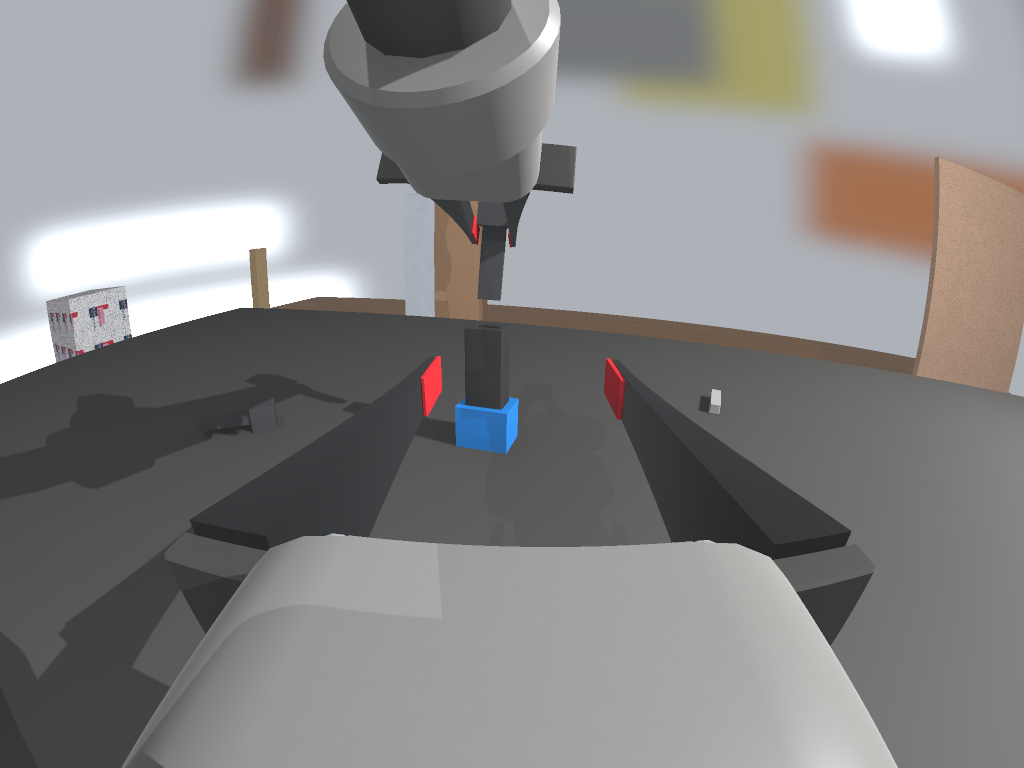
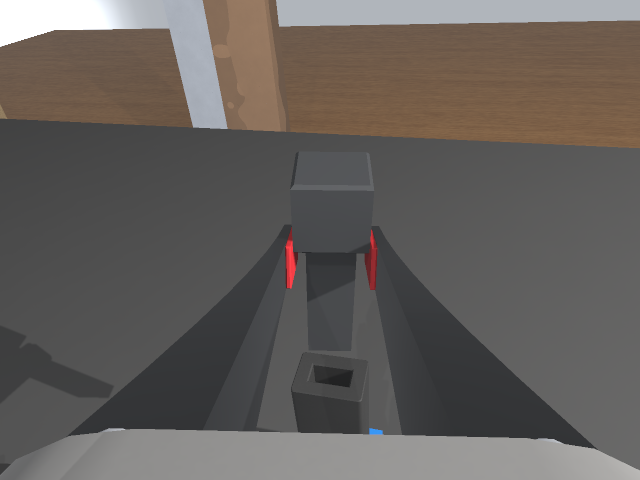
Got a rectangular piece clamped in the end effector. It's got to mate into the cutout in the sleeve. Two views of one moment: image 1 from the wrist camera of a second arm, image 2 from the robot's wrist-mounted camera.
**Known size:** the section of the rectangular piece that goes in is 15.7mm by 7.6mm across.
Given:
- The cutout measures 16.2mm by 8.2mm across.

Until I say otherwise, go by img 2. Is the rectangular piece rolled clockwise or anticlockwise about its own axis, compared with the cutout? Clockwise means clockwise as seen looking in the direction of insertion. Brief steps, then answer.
Across its leading end, its midline runs from (308, 342) to (350, 343)
Matched to the cutout, that would run from (309, 339) to (350, 346)
So it's rolled about 11° anticlockwise
Answer: Anticlockwise
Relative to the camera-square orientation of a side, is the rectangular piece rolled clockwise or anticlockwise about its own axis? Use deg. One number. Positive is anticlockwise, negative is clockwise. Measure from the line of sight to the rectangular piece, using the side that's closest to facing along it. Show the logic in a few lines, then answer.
Across its leading end, its midline runs from (308, 342) to (350, 343)
Square to the camera, that would run from (308, 342) to (350, 343)
So it's rolled about 0°
Answer: 0
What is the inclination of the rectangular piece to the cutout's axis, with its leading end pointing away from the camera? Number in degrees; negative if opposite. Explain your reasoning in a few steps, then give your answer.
If it were straight, the rectangular piece would be seen about 42° from end-on
It's seen about 41° from end-on
Its top leans 42 - 41 = 1° nearer to the camera, so its leading end points further from the camera
Answer: 1
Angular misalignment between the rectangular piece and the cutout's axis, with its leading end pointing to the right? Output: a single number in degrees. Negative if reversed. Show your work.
Leading end at (329, 342)
50 mm back along its center line: (331, 233)
If it were straight, that would be at (320, 232)
The difference has a component of 10.3 px to the right
At about 3.25 px/mm, that's 10.3 / 3.25 = 3.2 mm
Its top leans asin(3.2 / 50) = 4° that way, so its leading end points to the left
Answer: -4
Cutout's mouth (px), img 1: (487, 326)
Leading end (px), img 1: (489, 299)
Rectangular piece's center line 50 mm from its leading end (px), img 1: (494, 227)
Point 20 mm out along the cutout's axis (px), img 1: (488, 298)
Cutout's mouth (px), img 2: (330, 374)
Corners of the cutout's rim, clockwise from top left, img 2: (313, 364), (352, 369), (348, 386), (308, 380)
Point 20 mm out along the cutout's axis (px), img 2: (327, 340)
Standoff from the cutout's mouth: 19.5 mm
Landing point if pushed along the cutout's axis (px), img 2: (332, 376)
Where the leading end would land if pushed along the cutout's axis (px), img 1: (488, 326)
